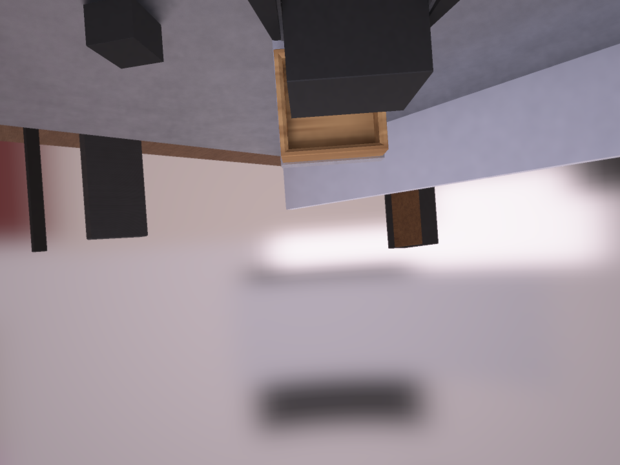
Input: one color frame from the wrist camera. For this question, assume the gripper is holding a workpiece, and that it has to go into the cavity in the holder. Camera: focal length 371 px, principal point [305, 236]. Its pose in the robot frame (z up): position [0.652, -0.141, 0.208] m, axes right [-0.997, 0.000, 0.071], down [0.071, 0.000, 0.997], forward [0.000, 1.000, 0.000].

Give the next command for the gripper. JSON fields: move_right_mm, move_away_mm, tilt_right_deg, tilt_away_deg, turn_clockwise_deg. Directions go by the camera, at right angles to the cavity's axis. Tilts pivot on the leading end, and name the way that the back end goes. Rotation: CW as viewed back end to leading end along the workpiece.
{"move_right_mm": -2.1, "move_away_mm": -3.7, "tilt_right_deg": 0, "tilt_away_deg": 0, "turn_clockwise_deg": 0}

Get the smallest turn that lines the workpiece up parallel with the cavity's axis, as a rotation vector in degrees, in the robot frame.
[0, 0, 0]

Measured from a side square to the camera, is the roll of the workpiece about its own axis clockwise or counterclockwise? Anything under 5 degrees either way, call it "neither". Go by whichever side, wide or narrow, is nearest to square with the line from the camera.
Counterclockwise

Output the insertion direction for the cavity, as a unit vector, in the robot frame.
[0.00, 1.00, 0.00]

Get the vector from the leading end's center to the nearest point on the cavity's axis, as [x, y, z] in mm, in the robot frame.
[3.0, 0.0, 3.0]

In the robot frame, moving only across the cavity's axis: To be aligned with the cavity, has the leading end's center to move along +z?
Yes
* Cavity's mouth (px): [331, 99]
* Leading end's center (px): [343, 58]
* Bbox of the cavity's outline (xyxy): [281, 49, 380, 148]
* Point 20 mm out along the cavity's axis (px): [333, 84]
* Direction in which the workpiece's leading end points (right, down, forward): [0.00, 0.00, 1.00]
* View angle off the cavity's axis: 21 degrees
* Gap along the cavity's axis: 40.0 mm
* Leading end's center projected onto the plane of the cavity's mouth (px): [336, 93]
